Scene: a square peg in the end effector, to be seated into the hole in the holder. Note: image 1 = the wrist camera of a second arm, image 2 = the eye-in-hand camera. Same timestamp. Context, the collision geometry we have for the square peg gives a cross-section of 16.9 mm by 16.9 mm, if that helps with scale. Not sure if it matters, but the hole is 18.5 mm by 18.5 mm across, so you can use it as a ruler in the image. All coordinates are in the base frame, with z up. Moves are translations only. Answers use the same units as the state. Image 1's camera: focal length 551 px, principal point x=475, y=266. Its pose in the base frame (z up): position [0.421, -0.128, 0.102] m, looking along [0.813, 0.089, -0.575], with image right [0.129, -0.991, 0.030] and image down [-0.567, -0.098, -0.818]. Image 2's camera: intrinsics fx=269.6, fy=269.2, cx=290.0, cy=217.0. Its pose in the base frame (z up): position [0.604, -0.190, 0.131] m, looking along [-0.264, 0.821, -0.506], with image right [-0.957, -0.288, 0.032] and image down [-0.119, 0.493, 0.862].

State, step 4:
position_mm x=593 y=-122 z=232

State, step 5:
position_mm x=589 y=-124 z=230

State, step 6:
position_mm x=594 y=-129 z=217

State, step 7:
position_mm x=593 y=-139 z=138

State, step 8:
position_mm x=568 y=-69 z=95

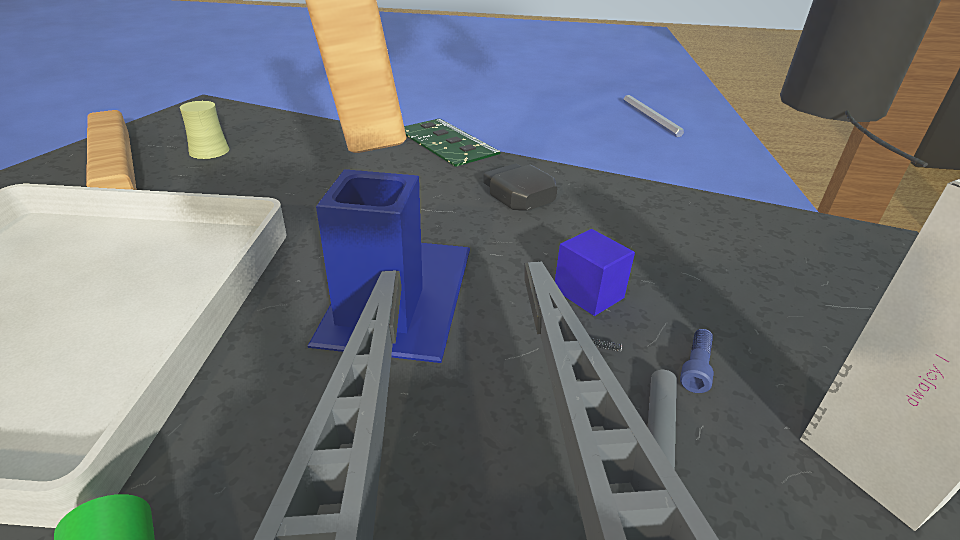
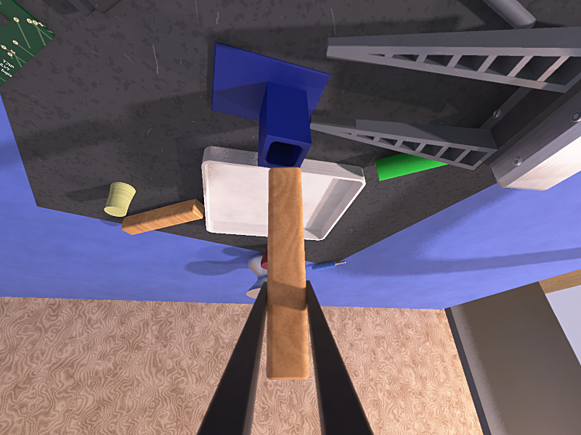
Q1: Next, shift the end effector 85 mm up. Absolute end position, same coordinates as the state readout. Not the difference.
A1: x=568 y=-69 z=180
